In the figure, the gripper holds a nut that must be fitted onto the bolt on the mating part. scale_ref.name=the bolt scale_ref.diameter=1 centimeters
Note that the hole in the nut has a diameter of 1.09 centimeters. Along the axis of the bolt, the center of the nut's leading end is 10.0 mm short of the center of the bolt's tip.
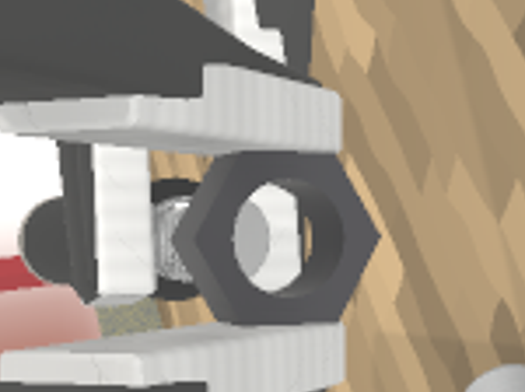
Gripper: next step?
It's lined up and straight, so push it straight on.
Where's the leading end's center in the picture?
(259, 238)
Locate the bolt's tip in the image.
(228, 238)
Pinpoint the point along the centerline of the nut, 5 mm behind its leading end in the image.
(276, 238)
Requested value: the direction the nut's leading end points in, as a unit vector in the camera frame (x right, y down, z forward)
[-0.32, 0.01, 0.95]
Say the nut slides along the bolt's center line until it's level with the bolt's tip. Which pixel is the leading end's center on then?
(228, 238)
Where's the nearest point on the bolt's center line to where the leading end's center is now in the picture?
(258, 238)
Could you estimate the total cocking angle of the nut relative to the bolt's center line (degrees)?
0 deg
